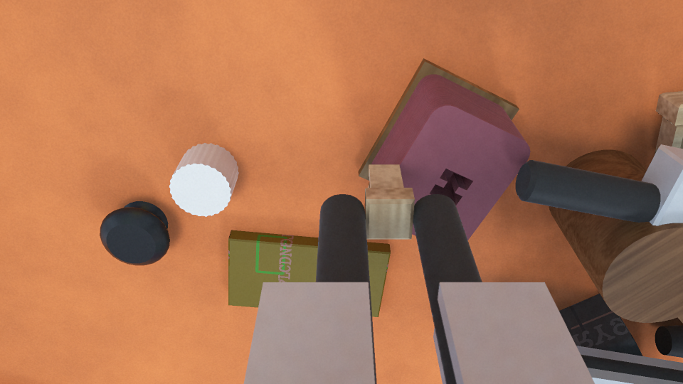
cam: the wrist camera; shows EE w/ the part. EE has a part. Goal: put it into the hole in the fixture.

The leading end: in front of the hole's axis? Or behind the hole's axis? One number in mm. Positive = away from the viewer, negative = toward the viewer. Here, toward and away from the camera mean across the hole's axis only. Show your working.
Leading end at (383, 177), hole at (451, 187)
Gap along the axis ≈ 2.2 mm
Pushed straight in, it lands at (383, 174)
Its miss has a component of 28.5 px toward the viewer
Scale that way ≈ 2.6 px/mm
Offset = 28.5 / 2.6 = 11.0 mm
Final answer: -11.0
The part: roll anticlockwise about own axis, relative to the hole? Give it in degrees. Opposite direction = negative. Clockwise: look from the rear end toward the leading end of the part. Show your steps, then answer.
Across its leading end, its midline runs from (368, 177) to (398, 177)
Matched to the hole, that would run from (370, 172) to (396, 183)
So it's rolled about 26° anticlockwise
Final answer: 26
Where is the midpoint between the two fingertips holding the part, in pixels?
(388, 210)
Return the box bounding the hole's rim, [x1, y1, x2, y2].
[430, 168, 471, 205]
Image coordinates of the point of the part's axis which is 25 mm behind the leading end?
(389, 219)
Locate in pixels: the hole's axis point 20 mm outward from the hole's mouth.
(462, 219)
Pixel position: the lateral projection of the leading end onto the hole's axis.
(452, 190)
